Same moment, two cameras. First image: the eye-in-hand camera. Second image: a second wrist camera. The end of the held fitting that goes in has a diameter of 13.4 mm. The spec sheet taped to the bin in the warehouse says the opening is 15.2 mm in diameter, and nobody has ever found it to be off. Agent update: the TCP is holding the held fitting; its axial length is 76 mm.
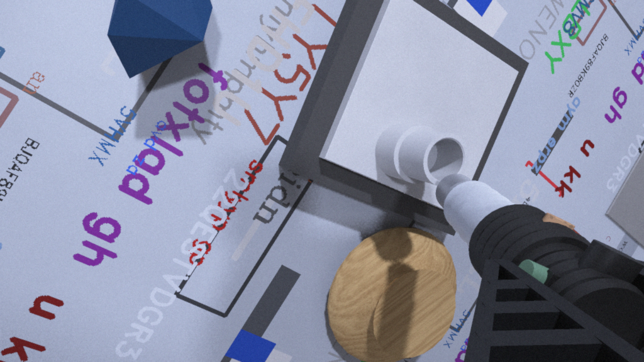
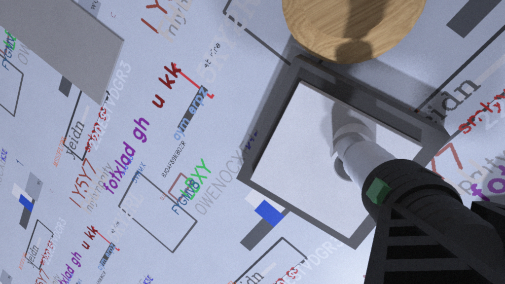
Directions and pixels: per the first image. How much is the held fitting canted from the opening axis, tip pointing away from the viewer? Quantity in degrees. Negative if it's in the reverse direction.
+18

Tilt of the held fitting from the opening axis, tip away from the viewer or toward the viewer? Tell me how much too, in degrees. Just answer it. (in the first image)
18° away

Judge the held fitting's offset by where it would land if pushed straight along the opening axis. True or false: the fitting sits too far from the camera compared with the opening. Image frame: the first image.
True

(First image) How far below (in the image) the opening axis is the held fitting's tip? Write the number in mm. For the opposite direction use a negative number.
+10.0

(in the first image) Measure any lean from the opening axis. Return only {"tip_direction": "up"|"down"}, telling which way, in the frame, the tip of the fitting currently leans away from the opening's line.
{"tip_direction": "up"}

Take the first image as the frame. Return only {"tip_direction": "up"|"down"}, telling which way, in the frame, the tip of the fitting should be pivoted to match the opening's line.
{"tip_direction": "down"}
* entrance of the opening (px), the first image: [446, 160]
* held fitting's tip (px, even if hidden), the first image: [454, 191]
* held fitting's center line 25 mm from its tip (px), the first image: [481, 217]
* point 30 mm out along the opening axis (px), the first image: [512, 173]
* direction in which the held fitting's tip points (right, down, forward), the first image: [0.00, -0.28, 0.96]
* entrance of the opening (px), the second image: [350, 166]
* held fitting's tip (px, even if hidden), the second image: [351, 149]
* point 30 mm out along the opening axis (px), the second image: [345, 197]
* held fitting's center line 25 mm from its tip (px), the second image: [372, 169]
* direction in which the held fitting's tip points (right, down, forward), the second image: [0.00, -0.28, 0.96]
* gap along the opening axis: 4.8 mm
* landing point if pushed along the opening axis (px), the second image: [352, 145]
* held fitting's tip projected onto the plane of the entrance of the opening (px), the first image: [445, 188]
